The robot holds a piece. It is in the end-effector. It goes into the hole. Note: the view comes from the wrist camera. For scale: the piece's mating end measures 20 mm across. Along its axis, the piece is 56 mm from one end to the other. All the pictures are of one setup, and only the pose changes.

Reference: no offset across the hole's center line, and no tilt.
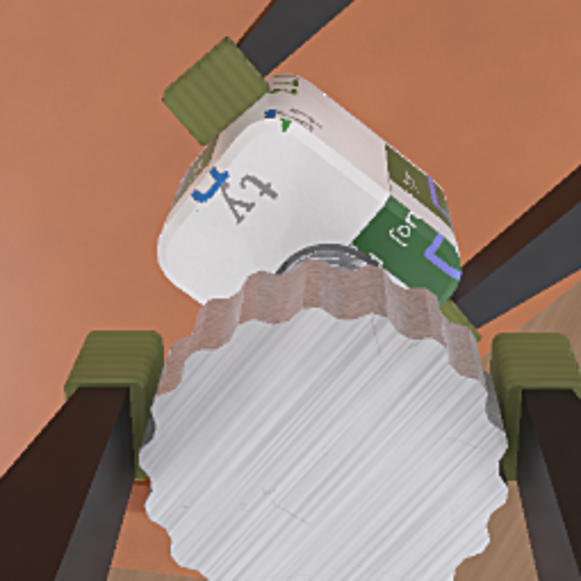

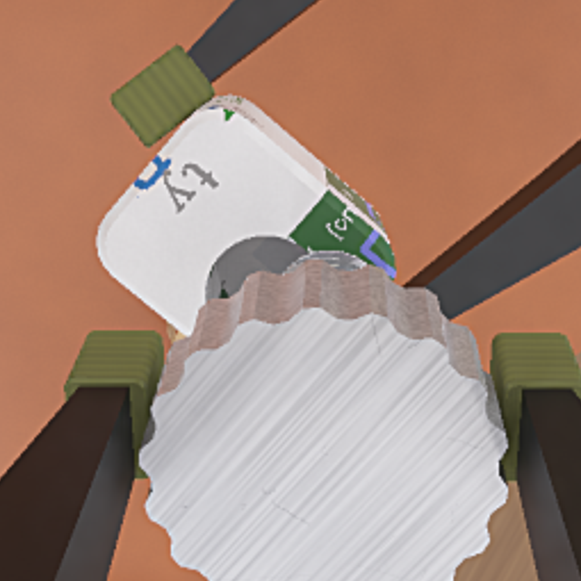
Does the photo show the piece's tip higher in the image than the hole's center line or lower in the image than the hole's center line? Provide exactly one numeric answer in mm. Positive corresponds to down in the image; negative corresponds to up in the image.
0.4
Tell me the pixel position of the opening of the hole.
(265, 295)

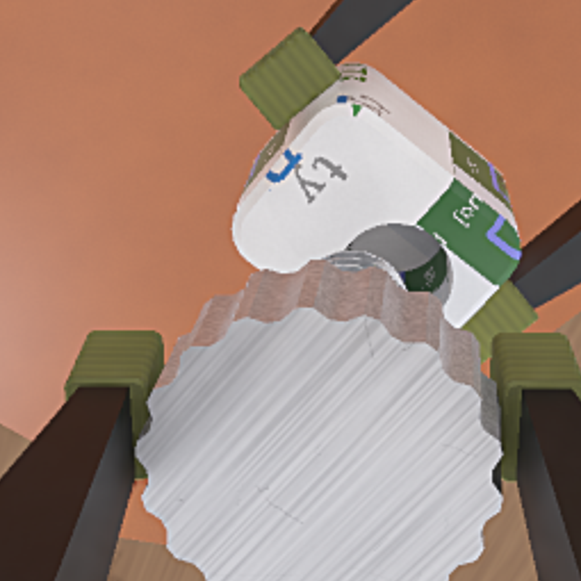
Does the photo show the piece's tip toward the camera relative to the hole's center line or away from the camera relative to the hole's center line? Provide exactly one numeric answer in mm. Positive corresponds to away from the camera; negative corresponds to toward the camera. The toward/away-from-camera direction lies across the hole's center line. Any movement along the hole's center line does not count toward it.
-0.5
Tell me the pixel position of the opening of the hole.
(394, 278)
